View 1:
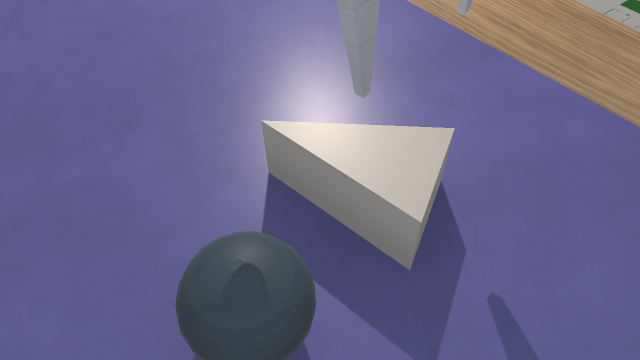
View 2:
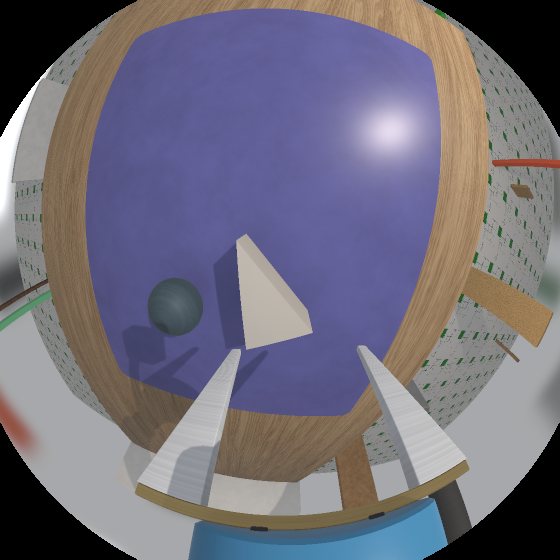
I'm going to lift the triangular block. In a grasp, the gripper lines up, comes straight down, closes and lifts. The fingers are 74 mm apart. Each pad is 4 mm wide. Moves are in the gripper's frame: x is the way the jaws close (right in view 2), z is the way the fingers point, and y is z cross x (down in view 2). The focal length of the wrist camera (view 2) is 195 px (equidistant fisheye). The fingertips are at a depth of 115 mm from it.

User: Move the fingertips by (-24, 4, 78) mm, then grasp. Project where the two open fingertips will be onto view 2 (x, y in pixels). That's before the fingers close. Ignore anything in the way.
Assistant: (232, 301) and (306, 301)

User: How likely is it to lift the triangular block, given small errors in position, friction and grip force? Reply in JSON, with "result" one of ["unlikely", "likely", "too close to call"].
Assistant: {"result": "likely"}
